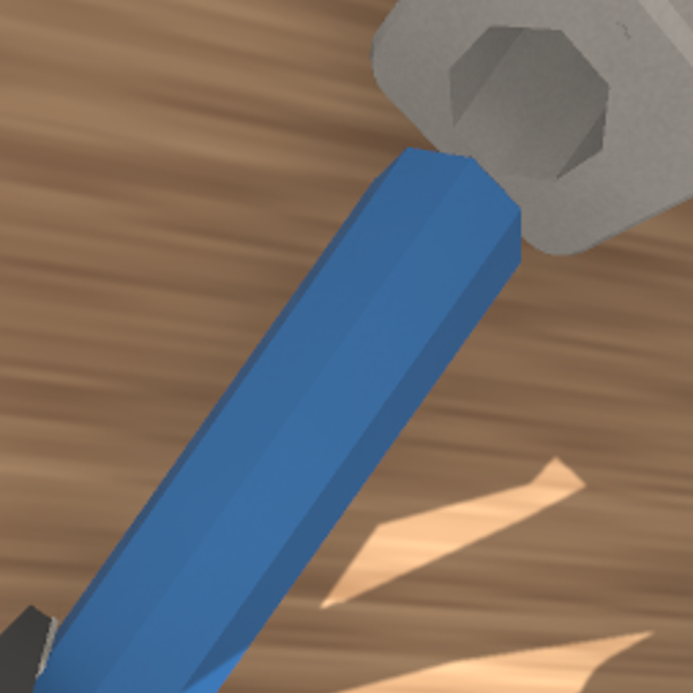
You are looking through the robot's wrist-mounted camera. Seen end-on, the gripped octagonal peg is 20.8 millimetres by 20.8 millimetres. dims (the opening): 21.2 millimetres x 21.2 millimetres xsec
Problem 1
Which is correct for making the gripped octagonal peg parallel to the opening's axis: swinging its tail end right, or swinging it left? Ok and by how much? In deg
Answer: 0°
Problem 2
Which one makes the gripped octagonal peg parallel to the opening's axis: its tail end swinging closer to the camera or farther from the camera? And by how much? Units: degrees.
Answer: 0°
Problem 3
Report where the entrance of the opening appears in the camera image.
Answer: [523, 109]
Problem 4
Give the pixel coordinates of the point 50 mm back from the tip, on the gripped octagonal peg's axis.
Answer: [229, 526]
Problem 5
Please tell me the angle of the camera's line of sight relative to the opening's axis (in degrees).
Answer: 49°
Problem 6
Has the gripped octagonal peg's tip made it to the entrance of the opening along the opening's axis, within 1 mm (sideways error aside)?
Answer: no
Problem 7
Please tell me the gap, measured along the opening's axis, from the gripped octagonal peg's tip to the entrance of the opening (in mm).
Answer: 17.2 mm
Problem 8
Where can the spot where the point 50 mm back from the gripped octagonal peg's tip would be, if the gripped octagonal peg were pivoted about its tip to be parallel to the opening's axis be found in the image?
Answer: [230, 527]
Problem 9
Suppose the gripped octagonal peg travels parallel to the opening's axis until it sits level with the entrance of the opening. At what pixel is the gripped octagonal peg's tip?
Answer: [524, 109]
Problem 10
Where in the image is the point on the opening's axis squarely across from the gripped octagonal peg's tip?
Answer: [448, 217]
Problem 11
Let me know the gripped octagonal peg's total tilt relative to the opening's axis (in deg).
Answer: 0°
